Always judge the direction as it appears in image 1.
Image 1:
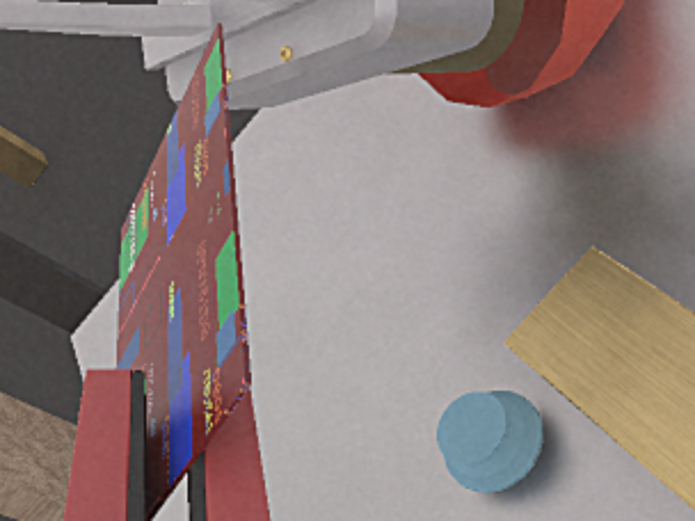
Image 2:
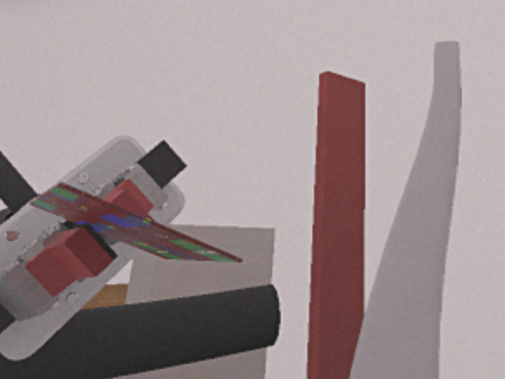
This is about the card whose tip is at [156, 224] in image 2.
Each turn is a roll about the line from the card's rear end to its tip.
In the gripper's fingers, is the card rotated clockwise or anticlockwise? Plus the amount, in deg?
clockwise, 21°

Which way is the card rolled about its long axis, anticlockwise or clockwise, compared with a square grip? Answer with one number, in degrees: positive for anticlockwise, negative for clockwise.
-21
